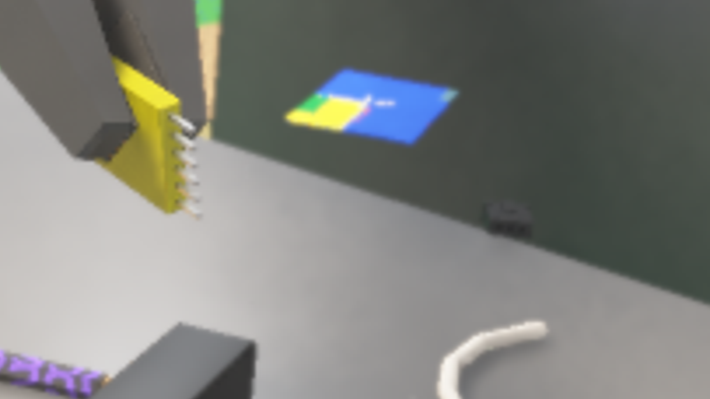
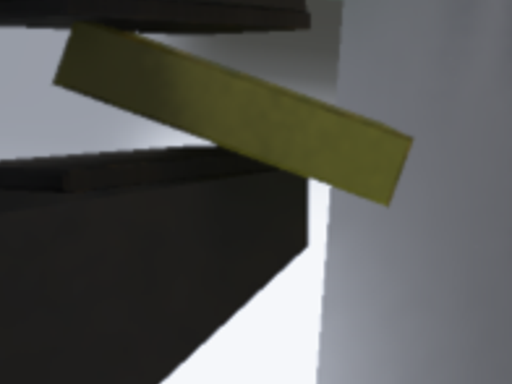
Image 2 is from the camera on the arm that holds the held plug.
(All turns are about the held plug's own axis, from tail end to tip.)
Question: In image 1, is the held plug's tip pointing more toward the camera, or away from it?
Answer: toward
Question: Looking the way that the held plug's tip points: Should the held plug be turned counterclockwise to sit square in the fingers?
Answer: yes
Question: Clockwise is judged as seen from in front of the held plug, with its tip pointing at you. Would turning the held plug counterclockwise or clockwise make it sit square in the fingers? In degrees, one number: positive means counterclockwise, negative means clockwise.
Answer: -20.9
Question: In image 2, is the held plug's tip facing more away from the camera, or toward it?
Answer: away
